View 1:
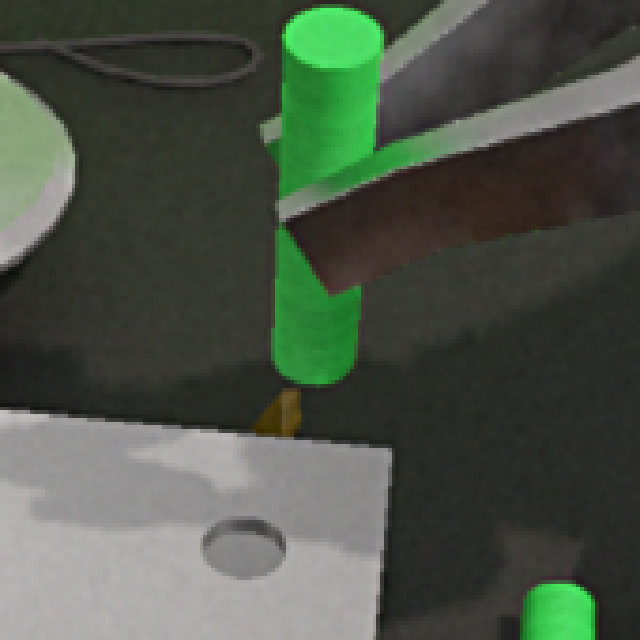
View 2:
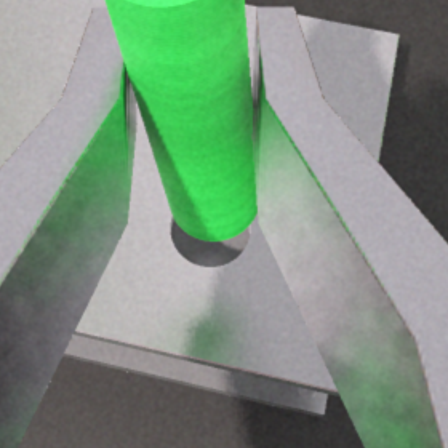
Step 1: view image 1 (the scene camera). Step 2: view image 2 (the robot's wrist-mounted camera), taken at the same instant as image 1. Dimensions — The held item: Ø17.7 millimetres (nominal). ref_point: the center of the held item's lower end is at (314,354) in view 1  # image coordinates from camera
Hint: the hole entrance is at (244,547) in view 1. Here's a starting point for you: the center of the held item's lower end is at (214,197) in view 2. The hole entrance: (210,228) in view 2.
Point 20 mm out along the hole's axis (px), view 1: (246,487)
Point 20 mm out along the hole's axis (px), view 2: (210,201)
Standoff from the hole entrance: 58.4 mm
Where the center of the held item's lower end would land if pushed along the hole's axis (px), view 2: (211,279)
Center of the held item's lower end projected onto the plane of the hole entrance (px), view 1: (299,543)

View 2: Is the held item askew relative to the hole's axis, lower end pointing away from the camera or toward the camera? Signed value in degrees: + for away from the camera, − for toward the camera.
-1

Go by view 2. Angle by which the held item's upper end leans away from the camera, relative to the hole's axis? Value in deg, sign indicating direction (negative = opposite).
+1

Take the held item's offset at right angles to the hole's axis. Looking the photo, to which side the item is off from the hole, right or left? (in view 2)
Right

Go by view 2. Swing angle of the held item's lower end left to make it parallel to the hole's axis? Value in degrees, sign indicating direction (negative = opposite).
+5

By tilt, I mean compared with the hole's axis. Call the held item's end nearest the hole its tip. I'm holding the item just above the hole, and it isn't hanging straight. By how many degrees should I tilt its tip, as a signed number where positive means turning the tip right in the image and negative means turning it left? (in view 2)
-5°

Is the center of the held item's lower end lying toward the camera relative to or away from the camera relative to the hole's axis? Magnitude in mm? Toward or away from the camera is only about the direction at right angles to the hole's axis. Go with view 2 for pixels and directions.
Toward, 13.2 mm

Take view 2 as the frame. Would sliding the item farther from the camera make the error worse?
No
